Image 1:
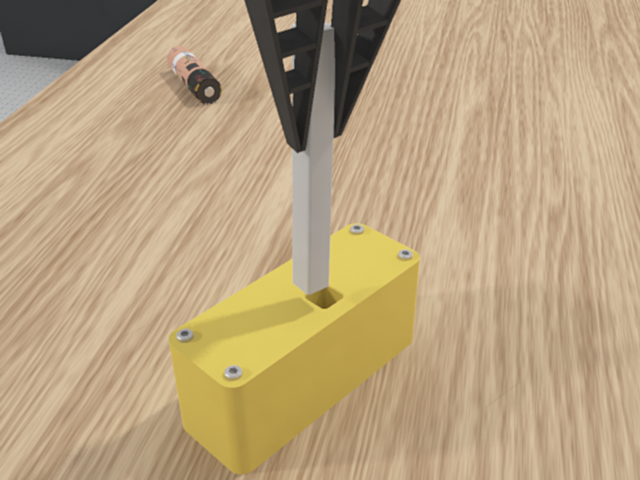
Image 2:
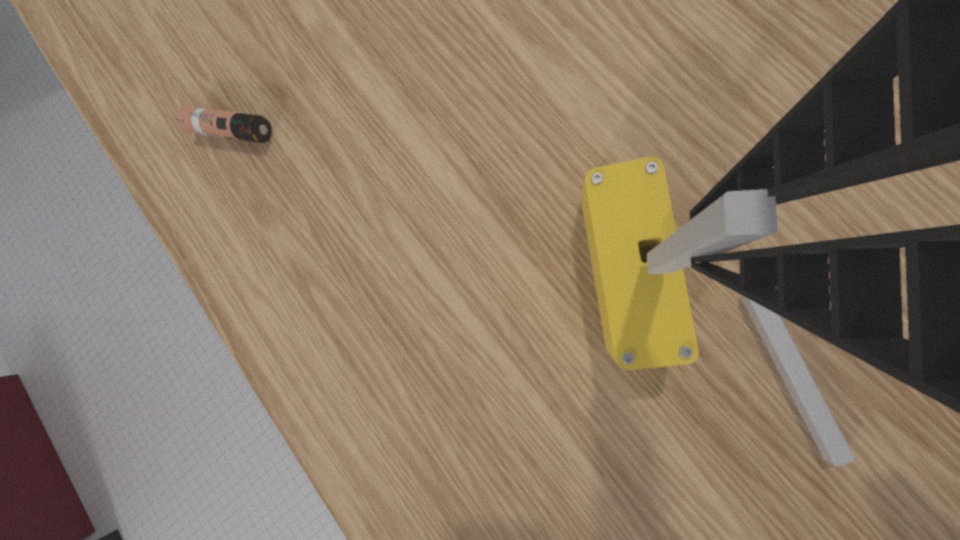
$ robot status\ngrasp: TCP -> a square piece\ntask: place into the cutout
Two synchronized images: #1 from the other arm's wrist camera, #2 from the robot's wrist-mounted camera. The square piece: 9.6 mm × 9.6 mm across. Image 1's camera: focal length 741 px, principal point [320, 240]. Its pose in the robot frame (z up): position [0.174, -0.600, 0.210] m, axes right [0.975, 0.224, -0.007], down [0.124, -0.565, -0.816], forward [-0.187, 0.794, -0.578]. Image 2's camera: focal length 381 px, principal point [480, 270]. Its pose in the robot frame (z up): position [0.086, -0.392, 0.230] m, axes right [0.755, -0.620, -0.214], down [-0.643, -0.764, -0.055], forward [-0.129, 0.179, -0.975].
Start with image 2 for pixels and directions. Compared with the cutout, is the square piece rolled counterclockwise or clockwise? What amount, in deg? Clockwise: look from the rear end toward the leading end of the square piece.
Clockwise, 8.0 deg

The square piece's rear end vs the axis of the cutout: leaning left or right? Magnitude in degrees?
Left, 1.3 deg

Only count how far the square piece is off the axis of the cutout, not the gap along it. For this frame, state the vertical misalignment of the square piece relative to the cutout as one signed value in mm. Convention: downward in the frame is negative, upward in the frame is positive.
-6.5 mm

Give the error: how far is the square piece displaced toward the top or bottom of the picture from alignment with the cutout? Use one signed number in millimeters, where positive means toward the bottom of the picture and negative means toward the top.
+6.5 mm

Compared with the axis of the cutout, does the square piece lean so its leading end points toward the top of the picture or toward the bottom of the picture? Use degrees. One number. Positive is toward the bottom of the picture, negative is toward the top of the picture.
+2.8

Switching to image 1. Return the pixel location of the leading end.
[310, 283]

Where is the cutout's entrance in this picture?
[324, 295]

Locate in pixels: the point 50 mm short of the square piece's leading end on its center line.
[312, 150]

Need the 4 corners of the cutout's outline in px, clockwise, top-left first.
[303, 296], [323, 282], [345, 295], [324, 309]

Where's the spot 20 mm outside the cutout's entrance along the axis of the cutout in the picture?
[324, 250]

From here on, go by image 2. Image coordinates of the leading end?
[659, 262]

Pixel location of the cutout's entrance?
[651, 250]

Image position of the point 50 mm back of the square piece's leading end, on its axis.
[694, 243]

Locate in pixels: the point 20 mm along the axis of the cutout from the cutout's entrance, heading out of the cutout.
[662, 245]

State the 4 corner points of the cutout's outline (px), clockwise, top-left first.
[637, 240], [661, 237], [666, 259], [641, 263]

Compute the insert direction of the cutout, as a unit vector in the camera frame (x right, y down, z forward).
[0.21, 0.05, 0.98]

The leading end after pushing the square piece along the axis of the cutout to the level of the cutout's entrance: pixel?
[654, 264]

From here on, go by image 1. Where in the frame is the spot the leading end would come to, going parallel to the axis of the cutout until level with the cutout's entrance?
[311, 304]
